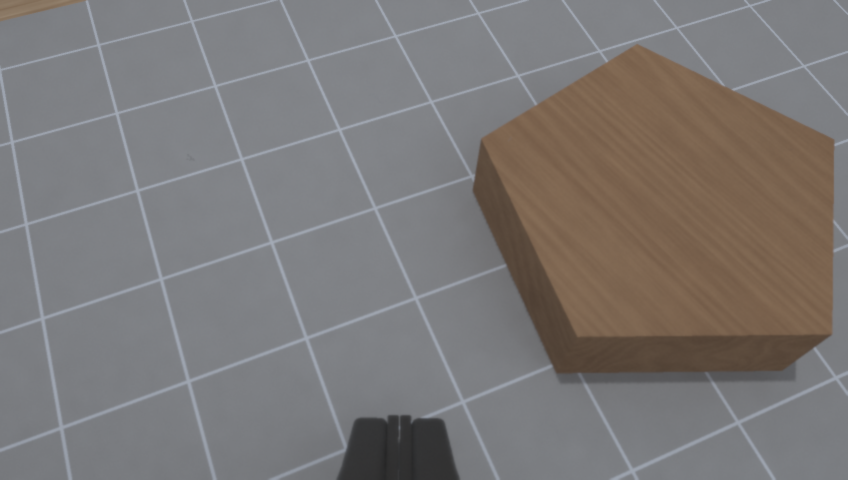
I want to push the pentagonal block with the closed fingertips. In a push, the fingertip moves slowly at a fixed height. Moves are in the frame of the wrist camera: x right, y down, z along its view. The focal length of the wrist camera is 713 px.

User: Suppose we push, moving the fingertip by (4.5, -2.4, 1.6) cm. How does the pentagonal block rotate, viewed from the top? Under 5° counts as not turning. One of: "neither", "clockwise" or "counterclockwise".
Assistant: counterclockwise
